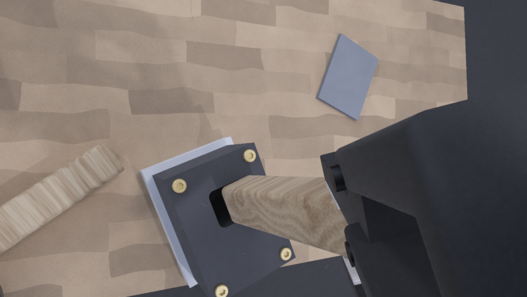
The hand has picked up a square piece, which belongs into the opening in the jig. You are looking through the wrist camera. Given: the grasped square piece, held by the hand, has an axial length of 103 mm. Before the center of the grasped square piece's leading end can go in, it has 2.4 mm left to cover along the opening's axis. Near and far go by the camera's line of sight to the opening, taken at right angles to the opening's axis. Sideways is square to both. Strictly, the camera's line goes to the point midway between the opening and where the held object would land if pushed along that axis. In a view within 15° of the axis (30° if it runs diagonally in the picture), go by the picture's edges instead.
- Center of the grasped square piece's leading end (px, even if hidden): [242, 198]
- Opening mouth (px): [231, 203]
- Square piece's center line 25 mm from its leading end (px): [266, 202]
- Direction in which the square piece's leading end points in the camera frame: [-0.49, 0.05, 0.87]
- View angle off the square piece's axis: 26 degrees
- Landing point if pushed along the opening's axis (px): [240, 197]
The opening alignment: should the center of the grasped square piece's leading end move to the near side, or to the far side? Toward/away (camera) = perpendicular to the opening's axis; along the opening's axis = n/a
Near side
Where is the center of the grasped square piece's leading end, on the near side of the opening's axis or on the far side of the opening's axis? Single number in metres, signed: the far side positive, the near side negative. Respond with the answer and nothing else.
0.0038
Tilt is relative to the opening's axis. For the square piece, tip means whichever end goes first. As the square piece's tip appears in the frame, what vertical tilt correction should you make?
Tip tilted up
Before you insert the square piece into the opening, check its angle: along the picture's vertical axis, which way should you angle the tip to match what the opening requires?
Up
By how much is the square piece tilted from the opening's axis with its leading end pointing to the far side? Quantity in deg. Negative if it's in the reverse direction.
-4
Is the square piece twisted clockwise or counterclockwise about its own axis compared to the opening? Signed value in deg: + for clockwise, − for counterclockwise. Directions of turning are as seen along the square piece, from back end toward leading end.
0
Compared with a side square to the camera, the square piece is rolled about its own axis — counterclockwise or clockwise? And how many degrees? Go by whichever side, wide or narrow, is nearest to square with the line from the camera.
33 degrees counterclockwise
